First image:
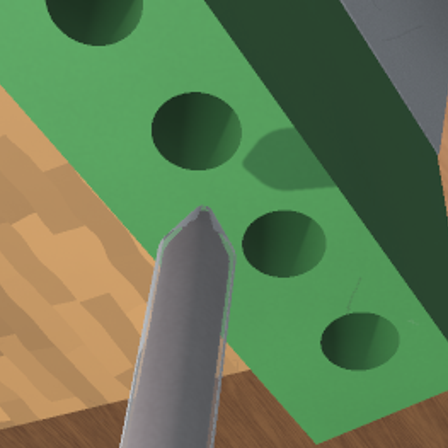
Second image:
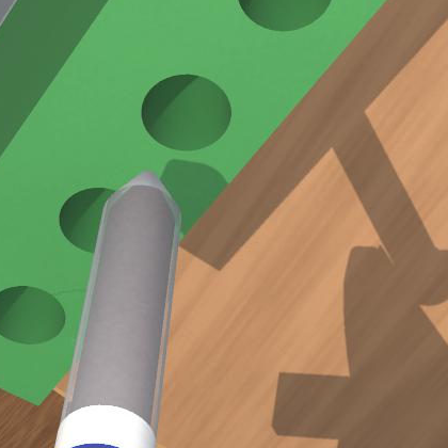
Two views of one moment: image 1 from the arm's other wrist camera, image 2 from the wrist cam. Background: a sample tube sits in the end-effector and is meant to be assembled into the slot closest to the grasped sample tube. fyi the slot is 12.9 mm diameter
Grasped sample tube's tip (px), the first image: (203, 213)
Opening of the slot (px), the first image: (196, 132)
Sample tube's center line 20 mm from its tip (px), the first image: (188, 309)
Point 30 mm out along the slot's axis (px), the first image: (183, 264)
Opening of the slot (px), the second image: (186, 113)
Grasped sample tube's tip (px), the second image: (148, 178)
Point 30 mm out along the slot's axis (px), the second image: (182, 243)
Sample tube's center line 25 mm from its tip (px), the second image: (130, 290)
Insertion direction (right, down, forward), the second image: [0.04, -0.65, 0.76]
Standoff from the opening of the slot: 10.8 mm
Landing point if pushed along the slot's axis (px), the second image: (151, 134)
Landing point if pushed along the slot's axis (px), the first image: (207, 168)
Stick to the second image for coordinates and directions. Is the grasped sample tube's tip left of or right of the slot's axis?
Left
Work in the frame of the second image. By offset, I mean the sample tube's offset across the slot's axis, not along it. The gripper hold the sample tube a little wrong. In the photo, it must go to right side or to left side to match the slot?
Right side
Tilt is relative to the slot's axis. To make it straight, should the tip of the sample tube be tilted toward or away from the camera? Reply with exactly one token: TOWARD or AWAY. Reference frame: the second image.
TOWARD
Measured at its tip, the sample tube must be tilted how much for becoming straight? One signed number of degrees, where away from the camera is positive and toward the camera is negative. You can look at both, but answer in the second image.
-1.8°
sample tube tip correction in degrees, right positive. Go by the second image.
-2.8
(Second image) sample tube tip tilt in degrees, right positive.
2.8
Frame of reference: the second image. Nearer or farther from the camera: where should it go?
nearer
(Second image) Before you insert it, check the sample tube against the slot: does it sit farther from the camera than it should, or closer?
Farther
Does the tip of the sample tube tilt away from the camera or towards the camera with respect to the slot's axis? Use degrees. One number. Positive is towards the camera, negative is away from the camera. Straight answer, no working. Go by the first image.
2.0
